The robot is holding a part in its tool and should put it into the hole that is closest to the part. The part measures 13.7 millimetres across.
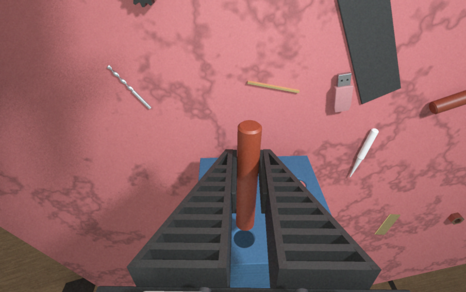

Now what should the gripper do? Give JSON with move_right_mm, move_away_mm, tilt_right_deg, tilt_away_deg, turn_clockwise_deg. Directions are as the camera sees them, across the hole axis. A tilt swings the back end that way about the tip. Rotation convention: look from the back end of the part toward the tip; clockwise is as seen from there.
{"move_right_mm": -0.3, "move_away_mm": -0.8, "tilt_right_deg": 0, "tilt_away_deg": 0, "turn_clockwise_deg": 0}

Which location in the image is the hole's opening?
(243, 237)

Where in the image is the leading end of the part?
(244, 223)

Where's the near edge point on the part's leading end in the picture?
(244, 230)

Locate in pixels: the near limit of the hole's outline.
(243, 247)

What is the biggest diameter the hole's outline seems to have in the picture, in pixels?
21

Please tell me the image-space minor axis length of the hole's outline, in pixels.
18

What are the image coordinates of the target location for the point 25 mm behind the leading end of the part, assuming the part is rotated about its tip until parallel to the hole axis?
(246, 201)

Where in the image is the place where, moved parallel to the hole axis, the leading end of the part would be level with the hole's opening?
(244, 236)
